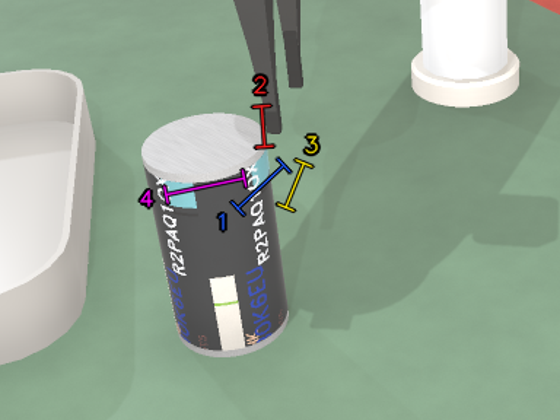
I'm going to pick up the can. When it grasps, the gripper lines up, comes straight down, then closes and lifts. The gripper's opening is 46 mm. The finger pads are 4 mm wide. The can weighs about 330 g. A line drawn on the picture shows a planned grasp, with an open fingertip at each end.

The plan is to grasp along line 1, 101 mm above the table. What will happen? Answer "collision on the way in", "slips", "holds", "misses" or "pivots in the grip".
slips
